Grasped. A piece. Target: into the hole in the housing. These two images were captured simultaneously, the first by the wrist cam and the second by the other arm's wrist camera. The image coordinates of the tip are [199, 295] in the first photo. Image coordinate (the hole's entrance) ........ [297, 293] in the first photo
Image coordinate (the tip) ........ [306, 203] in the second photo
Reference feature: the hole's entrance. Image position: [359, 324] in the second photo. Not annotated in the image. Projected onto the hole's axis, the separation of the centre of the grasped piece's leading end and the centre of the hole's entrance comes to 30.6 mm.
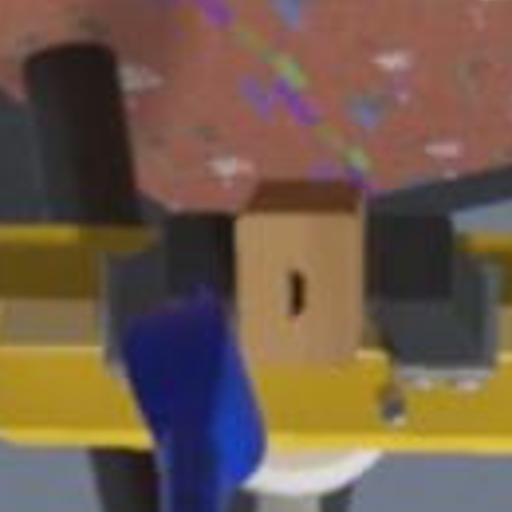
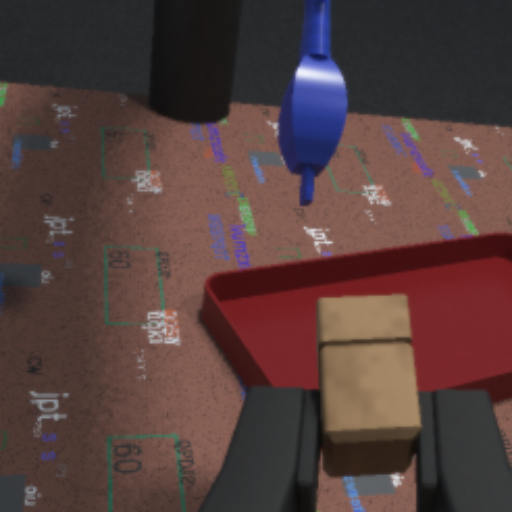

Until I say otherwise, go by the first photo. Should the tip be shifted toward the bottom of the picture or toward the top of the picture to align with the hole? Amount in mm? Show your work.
Tip at [199, 295], hole at [297, 293]
Gap along the axis ≈ 30.6 mm
Pushed straight in, it lands at [233, 231]
Its miss has a component of 59.8 px toward the top of the picture
Scale that way ≈ 7.83 px/mm
Offset = 59.8 / 7.83 = 7.6 mm
=> Down, 7.6 mm
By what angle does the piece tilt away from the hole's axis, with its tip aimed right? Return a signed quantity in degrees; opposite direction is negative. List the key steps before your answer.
Tip at [199, 295]
30 mm back along its center line: [194, 476]
If it were straight, that would be at [155, 380]
The difference has a component of 34.0 px right
At about 10.65 px/mm, that's 34.0 / 10.65 = 3.2 mm
Its tail end leans asin(3.2 / 30) = 6° that way, so its tip points left
=> -6
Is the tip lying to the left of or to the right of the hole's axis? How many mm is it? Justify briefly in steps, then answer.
Tip at [199, 295], hole at [297, 293]
Gap along the axis ≈ 30.6 mm
Pushed straight in, it lands at [233, 231]
Its miss has a component of 64.6 px left
Scale that way ≈ 7.98 px/mm
Offset = 64.6 / 7.98 = 8.1 mm
=> Left, 8.1 mm
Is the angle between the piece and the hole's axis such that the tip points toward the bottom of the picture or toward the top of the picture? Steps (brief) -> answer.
Tip at [199, 295]
30 mm back along its center line: [194, 476]
If it were straight, that would be at [155, 380]
The difference has a component of 102.2 px toward the bottom of the picture
At about 10.14 px/mm, that's 102.2 / 10.14 = 10.1 mm
Its tail end leans asin(10.1 / 30) = 20° that way, so its tip points toward the top of the picture
=> Up
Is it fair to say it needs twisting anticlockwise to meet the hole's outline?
No
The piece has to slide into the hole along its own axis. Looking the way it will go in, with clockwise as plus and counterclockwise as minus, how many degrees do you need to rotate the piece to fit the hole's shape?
+13°
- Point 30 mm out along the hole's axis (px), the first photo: [274, 364]
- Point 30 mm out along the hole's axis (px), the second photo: [348, 180]
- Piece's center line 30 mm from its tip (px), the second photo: [314, 56]
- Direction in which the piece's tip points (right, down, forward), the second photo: [-0.04, 0.99, -0.15]
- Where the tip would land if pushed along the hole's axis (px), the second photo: [314, 346]
